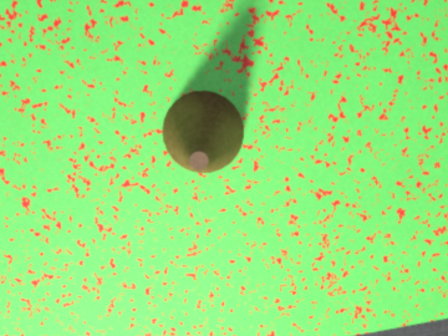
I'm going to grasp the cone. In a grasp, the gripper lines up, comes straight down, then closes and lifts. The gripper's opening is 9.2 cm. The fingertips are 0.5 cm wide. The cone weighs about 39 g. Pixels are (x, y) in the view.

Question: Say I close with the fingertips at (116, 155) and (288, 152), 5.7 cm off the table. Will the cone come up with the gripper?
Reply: Yes
